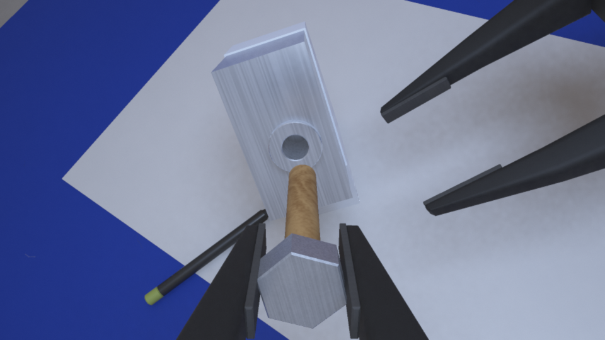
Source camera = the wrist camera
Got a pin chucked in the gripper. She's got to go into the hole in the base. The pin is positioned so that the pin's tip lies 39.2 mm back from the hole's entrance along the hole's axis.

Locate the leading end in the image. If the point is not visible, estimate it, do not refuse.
(302, 176)
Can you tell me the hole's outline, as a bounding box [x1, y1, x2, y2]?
[282, 135, 308, 160]
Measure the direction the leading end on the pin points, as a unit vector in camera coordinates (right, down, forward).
[0.00, -0.39, 0.92]
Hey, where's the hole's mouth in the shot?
(295, 147)
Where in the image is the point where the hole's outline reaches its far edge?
(295, 160)
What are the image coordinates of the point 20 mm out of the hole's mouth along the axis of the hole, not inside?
(294, 162)
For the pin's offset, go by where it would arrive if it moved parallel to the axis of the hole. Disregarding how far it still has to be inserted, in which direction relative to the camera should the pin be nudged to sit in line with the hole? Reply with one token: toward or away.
away
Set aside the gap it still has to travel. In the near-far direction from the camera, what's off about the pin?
It's too near the camera.
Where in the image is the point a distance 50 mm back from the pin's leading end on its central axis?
(302, 237)
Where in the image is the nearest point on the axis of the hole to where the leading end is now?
(294, 179)
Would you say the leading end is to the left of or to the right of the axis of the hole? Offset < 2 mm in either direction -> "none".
Right
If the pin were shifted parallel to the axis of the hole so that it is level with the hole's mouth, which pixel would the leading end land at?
(302, 145)
